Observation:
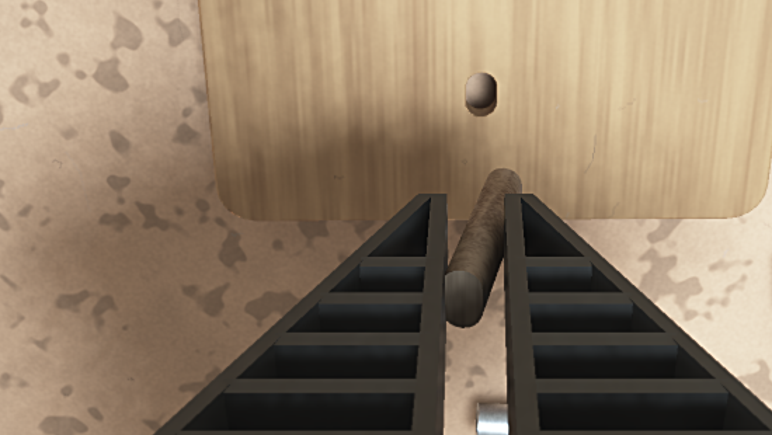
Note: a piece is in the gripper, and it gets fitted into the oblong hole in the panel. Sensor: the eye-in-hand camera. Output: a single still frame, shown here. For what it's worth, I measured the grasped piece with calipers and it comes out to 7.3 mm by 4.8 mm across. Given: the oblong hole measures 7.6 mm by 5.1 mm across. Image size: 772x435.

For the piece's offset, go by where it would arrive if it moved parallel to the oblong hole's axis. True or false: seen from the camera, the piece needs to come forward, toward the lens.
False
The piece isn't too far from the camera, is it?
No, it isn't.
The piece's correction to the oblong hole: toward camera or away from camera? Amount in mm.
Away from camera, 1.5 mm.
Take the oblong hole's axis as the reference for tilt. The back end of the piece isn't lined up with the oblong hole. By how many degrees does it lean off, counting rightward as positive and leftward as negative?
-12.4°
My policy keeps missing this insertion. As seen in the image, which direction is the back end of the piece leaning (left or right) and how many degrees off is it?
Left, 12.4 degrees
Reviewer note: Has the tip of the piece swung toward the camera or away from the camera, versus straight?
The tip has swung 1.6° away from the camera.
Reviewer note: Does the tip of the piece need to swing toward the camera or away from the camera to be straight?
The tip needs to swing 1.6° toward the camera.
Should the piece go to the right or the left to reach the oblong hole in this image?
The left
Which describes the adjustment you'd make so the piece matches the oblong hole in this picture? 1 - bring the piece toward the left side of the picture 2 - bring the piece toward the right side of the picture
1
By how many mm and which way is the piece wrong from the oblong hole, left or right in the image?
1.6 mm right
